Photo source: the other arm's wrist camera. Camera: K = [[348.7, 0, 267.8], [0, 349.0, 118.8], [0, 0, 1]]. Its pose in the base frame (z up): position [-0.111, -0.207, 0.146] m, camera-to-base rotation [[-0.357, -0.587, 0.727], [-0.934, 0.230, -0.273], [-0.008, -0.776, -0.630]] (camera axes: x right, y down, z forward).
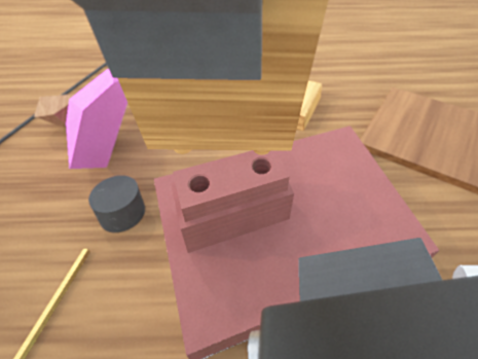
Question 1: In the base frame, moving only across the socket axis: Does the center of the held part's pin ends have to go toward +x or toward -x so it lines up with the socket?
+x

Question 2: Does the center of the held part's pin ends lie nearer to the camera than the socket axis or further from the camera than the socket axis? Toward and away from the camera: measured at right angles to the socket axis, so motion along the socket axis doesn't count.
nearer

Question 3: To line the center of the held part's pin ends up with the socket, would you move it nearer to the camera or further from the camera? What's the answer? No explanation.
further

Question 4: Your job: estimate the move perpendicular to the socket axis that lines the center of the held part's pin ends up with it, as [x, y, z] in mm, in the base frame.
[5.3, -3.4, 0.7]

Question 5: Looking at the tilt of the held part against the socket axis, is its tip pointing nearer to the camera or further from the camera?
further

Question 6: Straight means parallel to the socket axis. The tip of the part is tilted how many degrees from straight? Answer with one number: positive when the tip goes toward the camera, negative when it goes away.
-8.8°

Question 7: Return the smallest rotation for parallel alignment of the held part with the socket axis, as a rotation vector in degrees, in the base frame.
[2, 9, 0]

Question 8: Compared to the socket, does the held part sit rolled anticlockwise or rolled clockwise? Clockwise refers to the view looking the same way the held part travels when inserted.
clockwise

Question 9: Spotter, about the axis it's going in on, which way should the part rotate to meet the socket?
Counterclockwise

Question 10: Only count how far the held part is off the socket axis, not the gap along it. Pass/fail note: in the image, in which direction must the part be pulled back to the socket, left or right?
Right
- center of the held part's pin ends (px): (222, 146)
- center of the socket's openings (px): (231, 174)
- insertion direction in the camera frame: [-0.04, 0.69, 0.73]
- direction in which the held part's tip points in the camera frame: [-0.07, 0.57, 0.82]
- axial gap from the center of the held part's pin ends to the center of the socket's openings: 2.36 cm
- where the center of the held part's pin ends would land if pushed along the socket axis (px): (226, 188)
